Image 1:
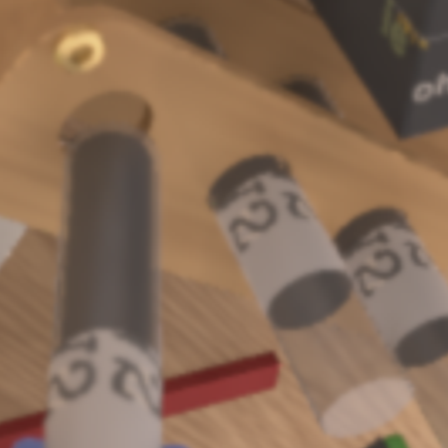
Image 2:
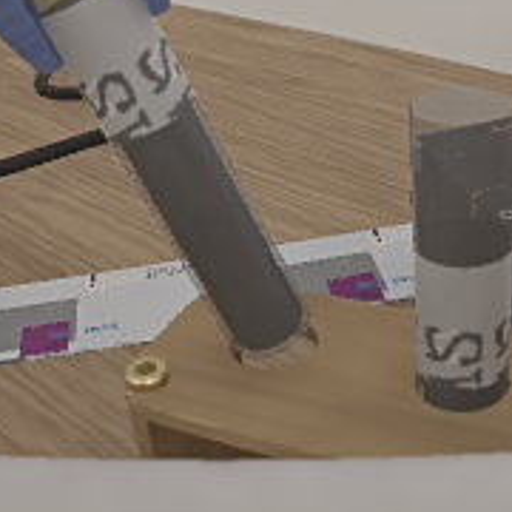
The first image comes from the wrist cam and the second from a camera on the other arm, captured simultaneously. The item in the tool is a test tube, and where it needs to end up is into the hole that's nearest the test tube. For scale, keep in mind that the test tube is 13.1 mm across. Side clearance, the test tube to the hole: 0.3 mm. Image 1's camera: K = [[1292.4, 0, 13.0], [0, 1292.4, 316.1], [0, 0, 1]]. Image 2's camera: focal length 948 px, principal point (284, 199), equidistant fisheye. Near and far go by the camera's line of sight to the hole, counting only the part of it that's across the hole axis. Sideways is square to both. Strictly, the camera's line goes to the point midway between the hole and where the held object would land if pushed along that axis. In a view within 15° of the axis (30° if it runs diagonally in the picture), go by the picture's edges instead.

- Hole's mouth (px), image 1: (106, 128)
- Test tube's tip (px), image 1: (112, 155)
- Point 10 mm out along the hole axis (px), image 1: (128, 178)
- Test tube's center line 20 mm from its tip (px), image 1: (109, 257)
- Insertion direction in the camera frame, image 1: [-0.26, -0.76, 0.59]
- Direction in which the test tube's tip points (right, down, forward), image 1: [0.07, -0.74, 0.67]
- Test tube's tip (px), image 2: (273, 332)
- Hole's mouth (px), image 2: (273, 342)
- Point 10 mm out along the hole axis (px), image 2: (267, 288)
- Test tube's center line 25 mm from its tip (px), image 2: (196, 197)
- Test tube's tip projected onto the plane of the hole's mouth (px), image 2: (276, 350)
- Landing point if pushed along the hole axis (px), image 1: (105, 139)

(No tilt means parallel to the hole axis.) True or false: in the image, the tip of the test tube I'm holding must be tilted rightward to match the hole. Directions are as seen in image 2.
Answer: False

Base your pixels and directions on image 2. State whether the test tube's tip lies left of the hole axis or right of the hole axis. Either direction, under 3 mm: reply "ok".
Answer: ok

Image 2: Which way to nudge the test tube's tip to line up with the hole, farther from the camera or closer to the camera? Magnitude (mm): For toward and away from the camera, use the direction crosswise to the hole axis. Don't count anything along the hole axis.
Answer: 2.1 mm farther

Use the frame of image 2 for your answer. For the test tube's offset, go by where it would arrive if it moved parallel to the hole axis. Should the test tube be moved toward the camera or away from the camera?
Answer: away from the camera

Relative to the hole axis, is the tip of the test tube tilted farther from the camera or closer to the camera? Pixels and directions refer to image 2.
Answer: Closer

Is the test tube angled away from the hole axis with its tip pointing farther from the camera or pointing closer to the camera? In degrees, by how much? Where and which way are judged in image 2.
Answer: 2.1 degrees closer
